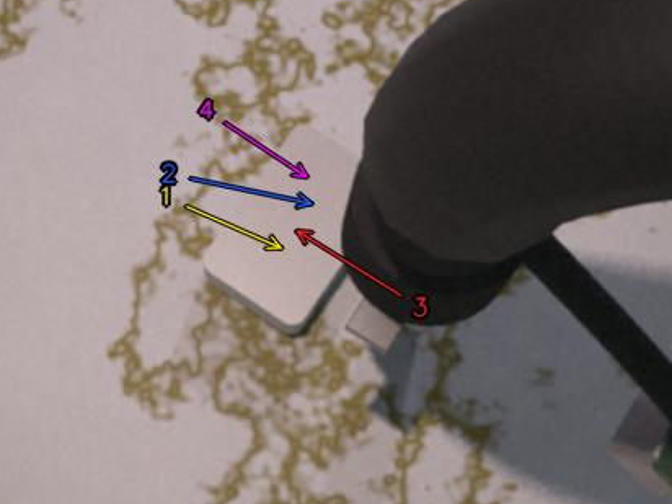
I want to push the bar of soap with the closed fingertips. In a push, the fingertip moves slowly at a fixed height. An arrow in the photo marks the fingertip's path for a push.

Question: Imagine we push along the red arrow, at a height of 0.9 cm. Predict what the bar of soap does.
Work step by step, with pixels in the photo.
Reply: The push goes from (401, 295) to (297, 231).
In the photo, it goes mostly left.
The center of mass is at (297, 229).
The push's line passes through the center of mass.
Pushing left, through the center of mass, slides it with almost no turn.
Answer: It slides along with almost no turn.
